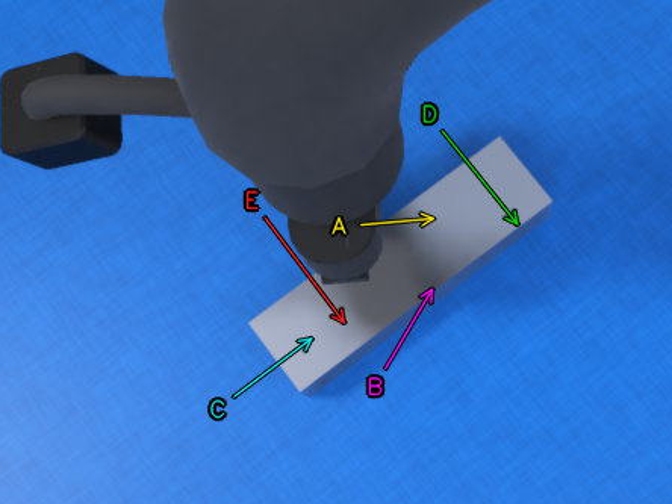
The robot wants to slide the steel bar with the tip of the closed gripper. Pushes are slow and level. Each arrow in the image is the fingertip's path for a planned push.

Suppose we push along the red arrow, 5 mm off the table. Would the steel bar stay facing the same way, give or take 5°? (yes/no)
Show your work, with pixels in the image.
The push goes from [264, 217] to [343, 322].
In the image, it goes mostly down.
The center of mass is at [404, 267]. Projected to the push's height, it's at [405, 271].
The push's line passes left of the center of mass.
Pushing down, left of the center of mass, turns it counterclockwise.
Answer: no
